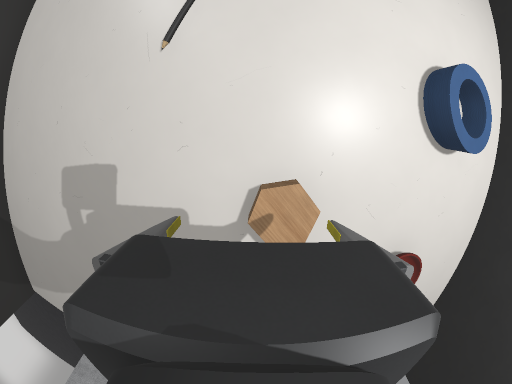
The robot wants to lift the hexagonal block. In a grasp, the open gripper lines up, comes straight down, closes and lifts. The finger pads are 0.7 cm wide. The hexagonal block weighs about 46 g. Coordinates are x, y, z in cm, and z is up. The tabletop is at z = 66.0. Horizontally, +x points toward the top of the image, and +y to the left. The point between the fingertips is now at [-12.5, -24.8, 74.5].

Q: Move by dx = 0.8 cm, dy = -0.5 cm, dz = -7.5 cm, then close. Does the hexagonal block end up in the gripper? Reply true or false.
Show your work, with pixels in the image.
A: Open fingertips: [209, 184] and [309, 187]
Their height above the table: 1.0 cm
Way in: clear.
The fingers overlap it by 1.1 cm from their tips.
They only catch its edge, so the first finger pushes it aside.
Answer: false

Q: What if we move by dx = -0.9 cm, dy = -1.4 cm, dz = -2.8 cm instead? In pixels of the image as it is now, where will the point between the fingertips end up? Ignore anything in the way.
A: [271, 219]

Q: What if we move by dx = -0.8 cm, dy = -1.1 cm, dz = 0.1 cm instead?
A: [270, 234]

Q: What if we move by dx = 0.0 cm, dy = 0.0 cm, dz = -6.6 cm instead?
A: [254, 195]

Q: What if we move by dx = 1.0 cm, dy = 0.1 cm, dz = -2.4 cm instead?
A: [253, 198]

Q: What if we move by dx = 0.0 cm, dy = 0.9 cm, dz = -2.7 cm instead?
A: [242, 209]

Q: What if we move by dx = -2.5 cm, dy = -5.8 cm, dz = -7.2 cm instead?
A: [309, 216]

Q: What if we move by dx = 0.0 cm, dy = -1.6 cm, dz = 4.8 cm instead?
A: [287, 264]
